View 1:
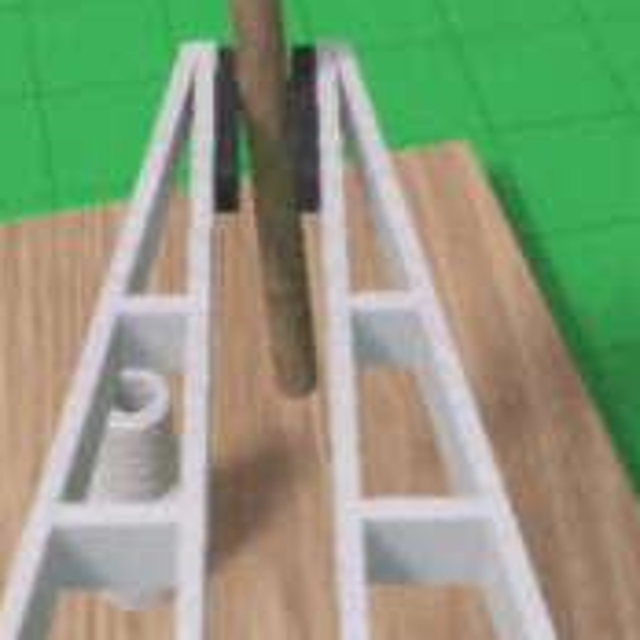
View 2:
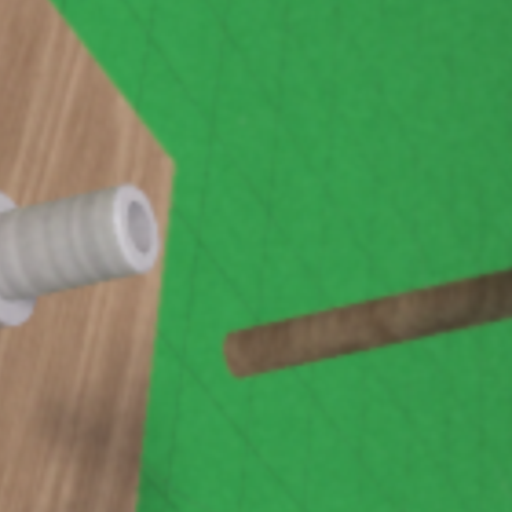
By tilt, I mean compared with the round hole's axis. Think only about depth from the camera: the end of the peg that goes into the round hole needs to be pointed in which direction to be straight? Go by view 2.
Toward the camera
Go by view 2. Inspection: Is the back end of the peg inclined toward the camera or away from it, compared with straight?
The back end is inclined 5° toward the camera.
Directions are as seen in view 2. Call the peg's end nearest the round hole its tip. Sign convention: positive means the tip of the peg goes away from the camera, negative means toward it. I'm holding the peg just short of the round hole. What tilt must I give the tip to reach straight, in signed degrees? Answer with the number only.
-5
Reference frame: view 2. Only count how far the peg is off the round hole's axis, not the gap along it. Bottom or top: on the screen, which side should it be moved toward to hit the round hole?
top
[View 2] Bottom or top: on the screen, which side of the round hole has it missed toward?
bottom
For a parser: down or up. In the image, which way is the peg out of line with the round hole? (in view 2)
down
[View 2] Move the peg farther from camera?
No
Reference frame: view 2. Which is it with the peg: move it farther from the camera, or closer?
Move it closer to the camera, 10.2 mm.
